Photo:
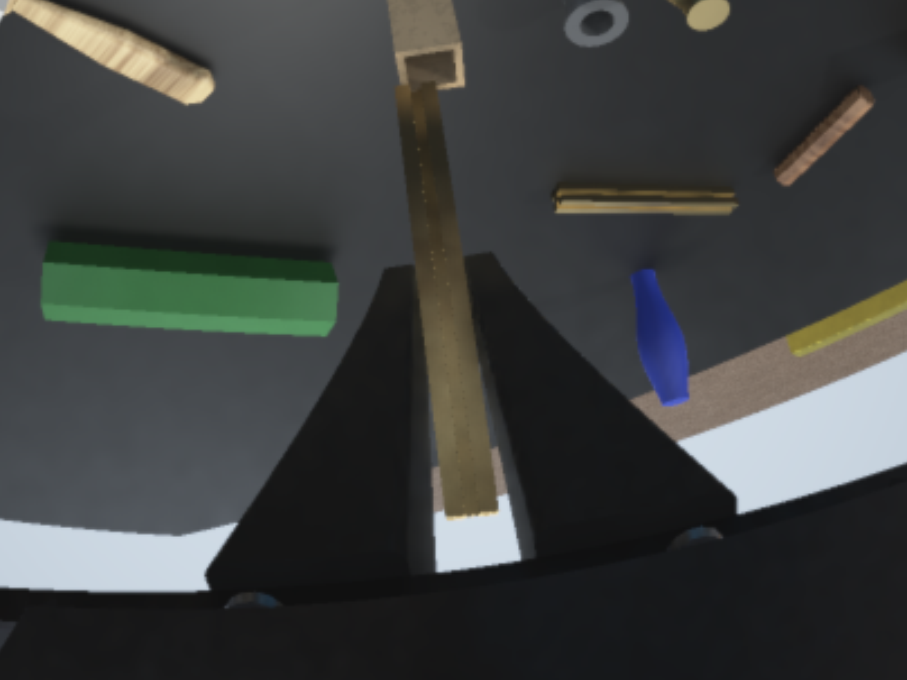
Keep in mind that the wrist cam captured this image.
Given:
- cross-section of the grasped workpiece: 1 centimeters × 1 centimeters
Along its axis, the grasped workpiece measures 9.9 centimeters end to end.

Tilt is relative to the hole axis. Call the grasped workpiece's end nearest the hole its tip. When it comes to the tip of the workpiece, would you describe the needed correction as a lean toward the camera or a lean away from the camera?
Away

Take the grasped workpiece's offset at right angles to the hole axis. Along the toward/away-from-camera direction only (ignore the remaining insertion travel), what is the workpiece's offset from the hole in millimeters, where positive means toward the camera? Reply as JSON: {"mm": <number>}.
{"mm": -7.9}

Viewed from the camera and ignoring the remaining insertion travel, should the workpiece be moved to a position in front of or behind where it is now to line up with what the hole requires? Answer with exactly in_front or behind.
in_front

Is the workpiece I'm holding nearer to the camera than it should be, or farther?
It's farther than it should be.

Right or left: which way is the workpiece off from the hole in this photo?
It's off to the left.

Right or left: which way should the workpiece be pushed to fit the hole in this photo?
It should be pushed to the right.
